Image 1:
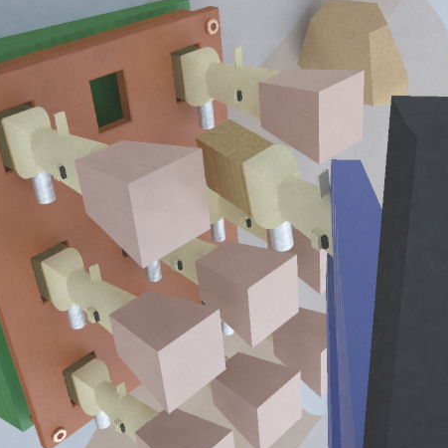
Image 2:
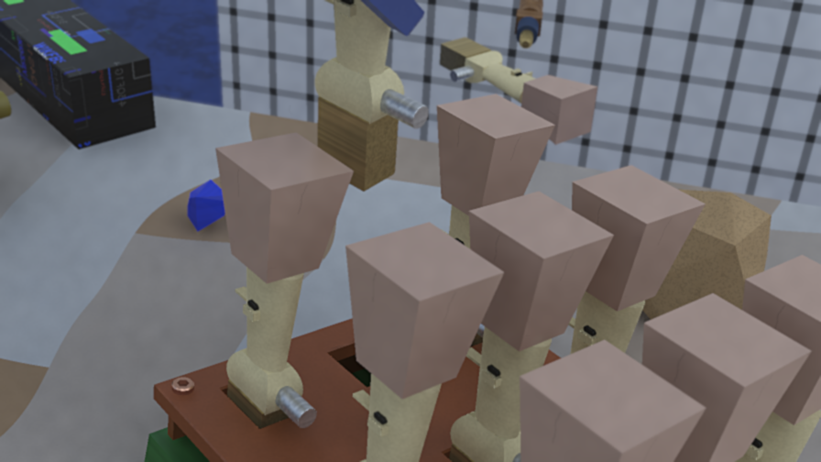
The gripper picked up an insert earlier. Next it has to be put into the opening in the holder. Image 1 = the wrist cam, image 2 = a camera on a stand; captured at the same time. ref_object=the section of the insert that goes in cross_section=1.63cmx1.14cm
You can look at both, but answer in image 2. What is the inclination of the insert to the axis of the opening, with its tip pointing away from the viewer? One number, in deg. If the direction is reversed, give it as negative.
8.3
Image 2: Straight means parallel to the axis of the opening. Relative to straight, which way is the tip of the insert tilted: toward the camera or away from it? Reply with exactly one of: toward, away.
away
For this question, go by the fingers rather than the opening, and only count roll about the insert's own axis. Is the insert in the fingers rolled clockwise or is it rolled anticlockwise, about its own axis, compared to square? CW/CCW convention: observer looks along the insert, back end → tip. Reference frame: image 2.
anticlockwise
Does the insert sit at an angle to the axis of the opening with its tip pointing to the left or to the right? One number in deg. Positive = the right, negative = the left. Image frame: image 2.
3.9
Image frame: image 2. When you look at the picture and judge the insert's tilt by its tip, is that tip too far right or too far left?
The tip is too far right.
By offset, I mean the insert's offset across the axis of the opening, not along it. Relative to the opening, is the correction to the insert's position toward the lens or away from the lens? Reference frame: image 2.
Away from the lens
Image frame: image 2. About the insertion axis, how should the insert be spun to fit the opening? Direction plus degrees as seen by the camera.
CW 9.7°
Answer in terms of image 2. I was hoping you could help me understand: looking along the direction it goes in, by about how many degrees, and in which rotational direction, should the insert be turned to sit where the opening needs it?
9.7° clockwise
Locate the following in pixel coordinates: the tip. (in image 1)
[216, 152]
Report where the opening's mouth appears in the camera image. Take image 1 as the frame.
[112, 102]
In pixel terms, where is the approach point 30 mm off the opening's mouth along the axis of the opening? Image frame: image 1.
[171, 123]
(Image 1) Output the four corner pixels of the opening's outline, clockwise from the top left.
[90, 81], [124, 69], [132, 121], [100, 134]
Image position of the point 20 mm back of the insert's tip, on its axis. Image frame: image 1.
[263, 181]
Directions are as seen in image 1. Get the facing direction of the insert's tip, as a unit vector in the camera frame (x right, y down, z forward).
[-0.65, -0.43, 0.62]
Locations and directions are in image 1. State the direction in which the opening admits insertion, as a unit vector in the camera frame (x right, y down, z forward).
[-0.76, -0.32, 0.57]
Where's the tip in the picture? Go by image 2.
[355, 170]
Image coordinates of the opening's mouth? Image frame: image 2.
[365, 361]
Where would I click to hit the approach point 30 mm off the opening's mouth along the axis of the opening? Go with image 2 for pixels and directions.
[378, 271]
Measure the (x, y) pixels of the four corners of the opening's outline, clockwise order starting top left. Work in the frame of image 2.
[327, 351], [364, 337], [404, 371], [367, 385]
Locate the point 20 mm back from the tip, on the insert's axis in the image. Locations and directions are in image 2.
[358, 101]
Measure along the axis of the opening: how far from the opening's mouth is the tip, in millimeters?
61.1 mm
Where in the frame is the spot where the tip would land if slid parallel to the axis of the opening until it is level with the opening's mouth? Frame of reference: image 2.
[331, 366]
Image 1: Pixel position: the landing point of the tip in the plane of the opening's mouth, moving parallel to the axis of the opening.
[85, 103]
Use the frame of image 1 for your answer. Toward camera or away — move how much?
10.0 mm away from the camera.
